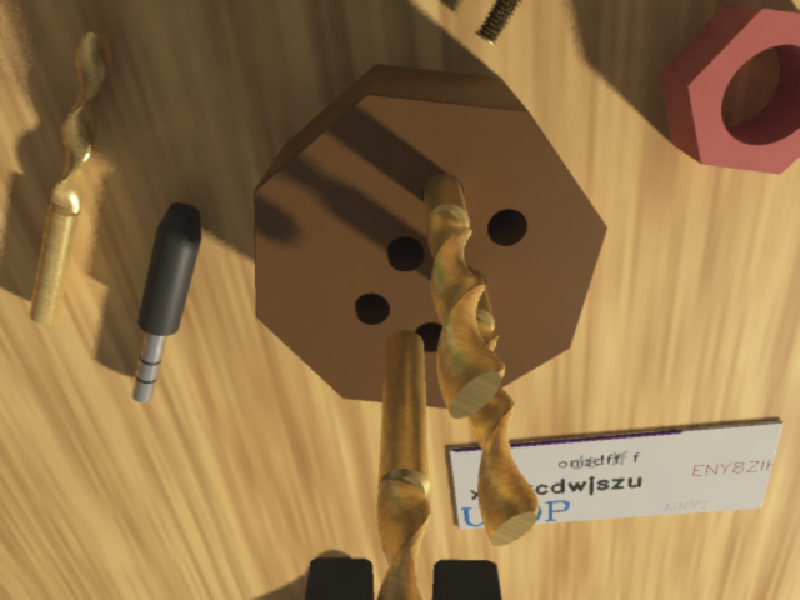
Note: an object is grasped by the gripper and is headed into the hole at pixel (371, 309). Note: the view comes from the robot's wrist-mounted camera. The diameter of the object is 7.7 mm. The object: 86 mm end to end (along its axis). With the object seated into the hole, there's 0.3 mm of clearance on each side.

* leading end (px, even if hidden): [404, 344]
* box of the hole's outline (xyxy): [353, 293, 390, 324]
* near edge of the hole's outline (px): [372, 293]
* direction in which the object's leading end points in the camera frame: [0.03, -0.50, 0.86]
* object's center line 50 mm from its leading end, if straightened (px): [403, 560]
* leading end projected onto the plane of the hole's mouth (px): [404, 306]

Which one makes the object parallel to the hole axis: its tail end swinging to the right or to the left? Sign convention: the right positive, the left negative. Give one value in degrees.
0

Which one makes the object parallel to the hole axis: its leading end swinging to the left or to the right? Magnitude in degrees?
0°

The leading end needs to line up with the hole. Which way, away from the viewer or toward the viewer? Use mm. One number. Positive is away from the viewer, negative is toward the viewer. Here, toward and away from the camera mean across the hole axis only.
1

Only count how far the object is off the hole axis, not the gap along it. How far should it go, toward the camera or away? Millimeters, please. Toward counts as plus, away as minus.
-1 mm

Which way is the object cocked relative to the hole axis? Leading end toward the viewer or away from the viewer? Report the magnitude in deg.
0°
